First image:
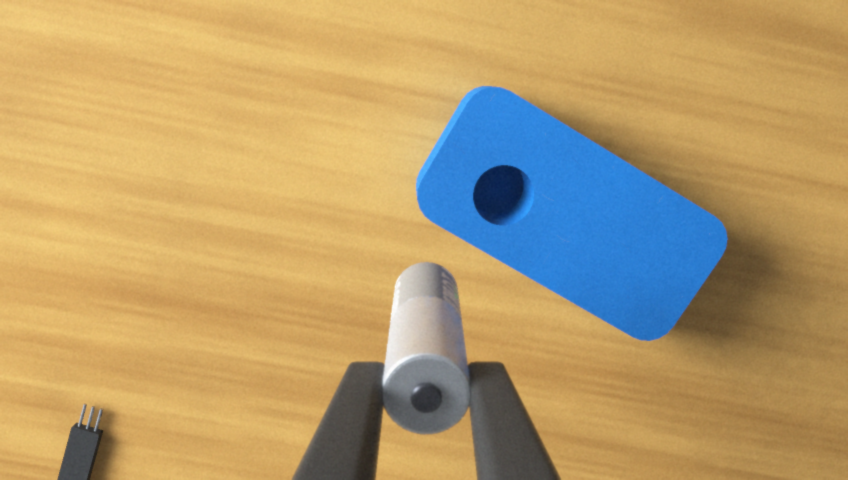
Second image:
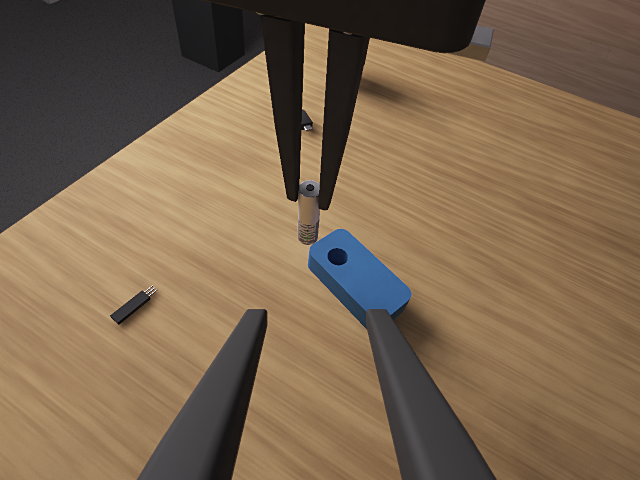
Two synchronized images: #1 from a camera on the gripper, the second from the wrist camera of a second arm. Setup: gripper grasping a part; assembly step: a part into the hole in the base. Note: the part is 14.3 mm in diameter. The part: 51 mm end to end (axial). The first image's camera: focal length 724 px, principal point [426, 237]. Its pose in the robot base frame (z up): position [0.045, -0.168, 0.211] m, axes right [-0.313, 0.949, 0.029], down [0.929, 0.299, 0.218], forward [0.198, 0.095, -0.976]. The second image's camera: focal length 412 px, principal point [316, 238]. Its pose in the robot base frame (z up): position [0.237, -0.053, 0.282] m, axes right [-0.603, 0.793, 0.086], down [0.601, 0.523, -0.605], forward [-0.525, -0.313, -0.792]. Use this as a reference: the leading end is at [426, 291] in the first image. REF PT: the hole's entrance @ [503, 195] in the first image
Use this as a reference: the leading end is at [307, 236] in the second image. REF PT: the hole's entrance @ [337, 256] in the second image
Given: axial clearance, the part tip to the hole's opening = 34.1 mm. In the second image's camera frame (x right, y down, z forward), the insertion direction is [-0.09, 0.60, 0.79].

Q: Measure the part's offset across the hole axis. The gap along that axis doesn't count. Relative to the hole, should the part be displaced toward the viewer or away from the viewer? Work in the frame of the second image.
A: Away from the viewer
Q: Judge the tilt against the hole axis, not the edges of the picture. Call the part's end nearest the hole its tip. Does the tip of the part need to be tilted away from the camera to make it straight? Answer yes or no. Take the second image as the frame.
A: no
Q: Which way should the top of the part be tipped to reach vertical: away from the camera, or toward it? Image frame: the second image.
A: away
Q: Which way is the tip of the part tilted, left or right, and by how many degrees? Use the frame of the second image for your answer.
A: Right, 2 degrees
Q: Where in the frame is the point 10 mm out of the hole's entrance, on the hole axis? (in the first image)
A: [508, 201]
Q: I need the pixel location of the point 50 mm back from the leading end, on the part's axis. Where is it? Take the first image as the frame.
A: [426, 395]
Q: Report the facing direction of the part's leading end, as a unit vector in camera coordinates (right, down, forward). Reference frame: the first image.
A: [0.00, -0.26, 0.97]
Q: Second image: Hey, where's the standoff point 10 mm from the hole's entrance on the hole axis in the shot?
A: [339, 249]
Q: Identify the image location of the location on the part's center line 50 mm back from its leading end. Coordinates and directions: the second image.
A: [310, 188]
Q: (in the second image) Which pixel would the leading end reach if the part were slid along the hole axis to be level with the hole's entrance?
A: [304, 264]
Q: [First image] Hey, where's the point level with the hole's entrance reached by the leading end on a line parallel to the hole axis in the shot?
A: [422, 255]
